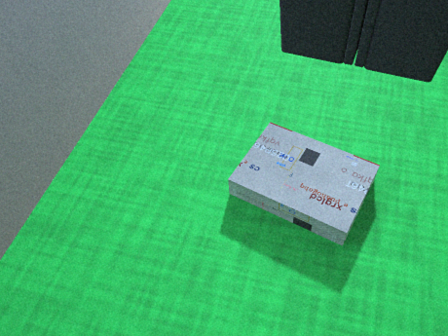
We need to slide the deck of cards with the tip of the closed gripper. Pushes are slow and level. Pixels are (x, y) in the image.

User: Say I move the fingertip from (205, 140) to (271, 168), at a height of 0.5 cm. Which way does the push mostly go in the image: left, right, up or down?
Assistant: right

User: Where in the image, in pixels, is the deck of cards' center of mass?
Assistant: (303, 179)

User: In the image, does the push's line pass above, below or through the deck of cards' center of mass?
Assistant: Through it

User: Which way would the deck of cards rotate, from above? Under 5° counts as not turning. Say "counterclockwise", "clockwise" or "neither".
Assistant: neither
